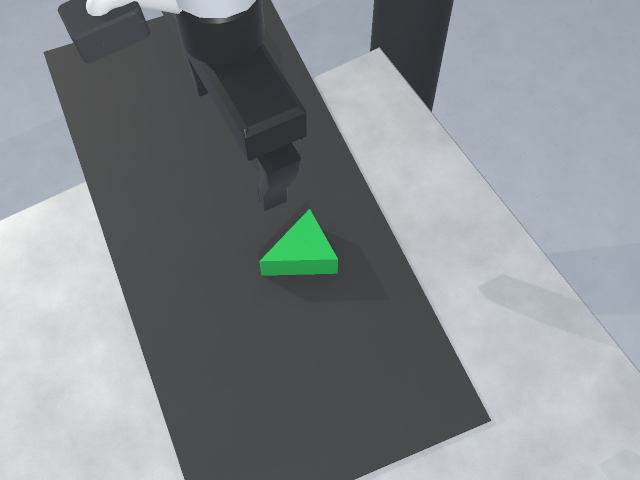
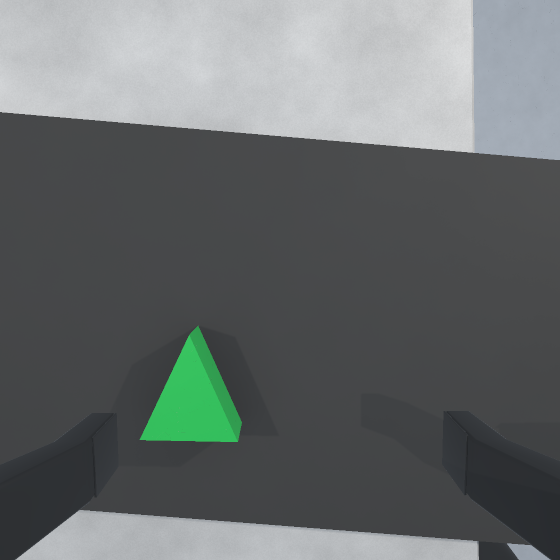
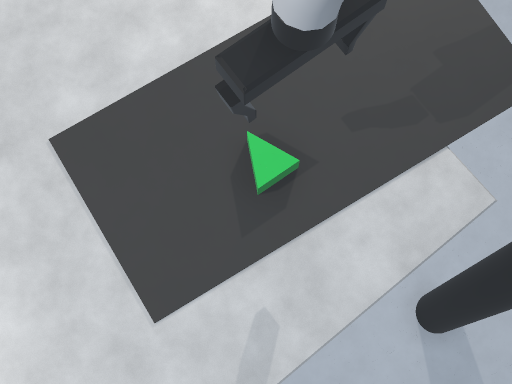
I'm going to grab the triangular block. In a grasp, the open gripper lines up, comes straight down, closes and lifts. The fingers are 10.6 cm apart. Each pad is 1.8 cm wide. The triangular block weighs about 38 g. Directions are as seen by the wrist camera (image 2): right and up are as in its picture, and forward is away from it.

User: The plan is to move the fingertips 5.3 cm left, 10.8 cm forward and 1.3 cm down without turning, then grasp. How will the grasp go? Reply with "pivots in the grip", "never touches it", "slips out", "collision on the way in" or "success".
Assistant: success

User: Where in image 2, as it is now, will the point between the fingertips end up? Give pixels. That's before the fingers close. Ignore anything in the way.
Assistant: (186, 396)
